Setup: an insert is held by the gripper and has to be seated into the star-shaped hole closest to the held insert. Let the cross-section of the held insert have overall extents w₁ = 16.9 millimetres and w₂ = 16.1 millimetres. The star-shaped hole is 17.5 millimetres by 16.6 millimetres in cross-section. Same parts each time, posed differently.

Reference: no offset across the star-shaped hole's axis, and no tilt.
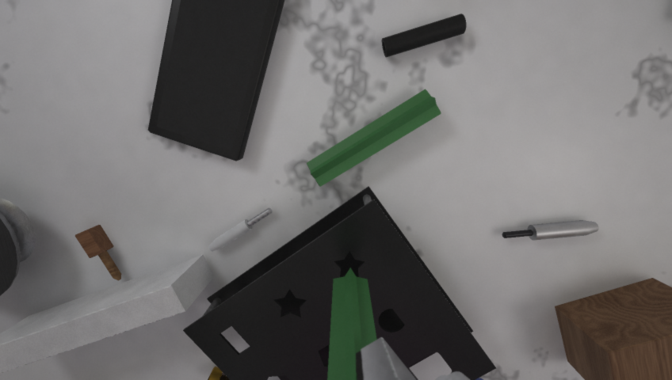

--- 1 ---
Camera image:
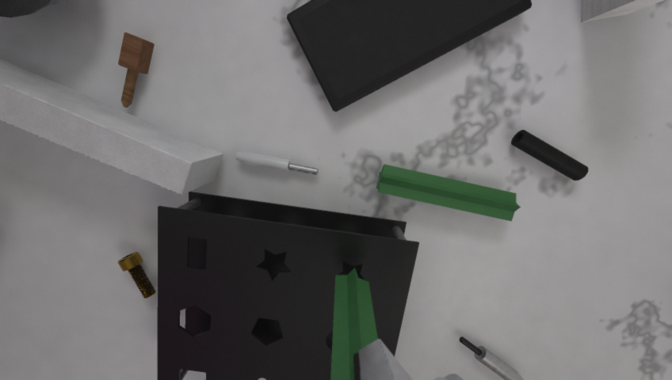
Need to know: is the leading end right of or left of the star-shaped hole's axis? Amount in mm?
0 mm
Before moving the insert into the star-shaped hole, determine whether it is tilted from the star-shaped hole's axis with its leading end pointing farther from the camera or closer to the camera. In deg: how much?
0°
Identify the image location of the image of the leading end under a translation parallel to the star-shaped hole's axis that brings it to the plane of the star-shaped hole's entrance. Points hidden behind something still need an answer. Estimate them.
(350, 270)

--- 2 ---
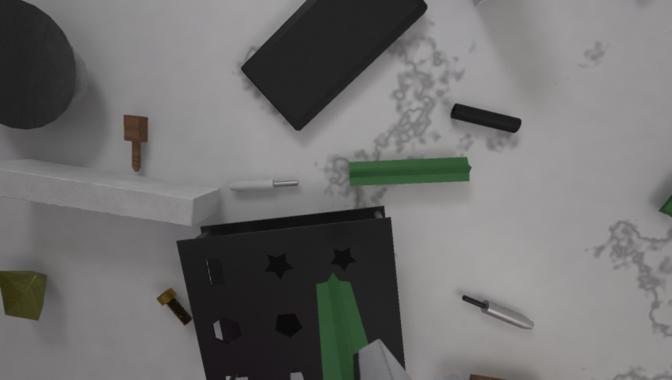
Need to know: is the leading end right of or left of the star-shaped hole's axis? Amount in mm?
left, 5 mm
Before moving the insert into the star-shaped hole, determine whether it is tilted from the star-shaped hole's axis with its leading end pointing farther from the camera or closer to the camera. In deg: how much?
closer, 2°
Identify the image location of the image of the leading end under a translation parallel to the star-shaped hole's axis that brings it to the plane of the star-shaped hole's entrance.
(335, 255)

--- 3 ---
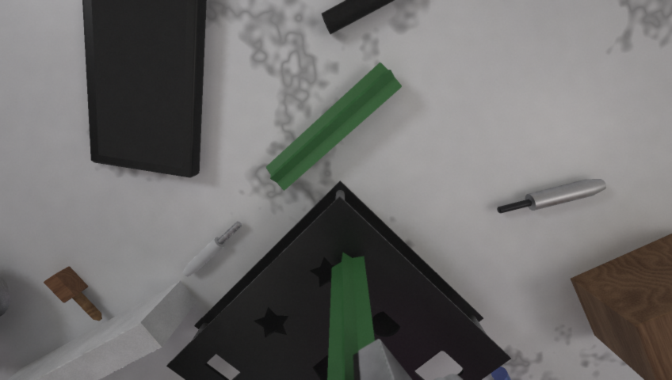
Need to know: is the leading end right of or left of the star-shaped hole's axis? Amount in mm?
right, 11 mm
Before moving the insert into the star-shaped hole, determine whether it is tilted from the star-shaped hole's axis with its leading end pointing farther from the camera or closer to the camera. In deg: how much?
closer, 7°
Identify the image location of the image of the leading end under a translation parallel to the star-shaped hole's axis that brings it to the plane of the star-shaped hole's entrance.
(349, 263)
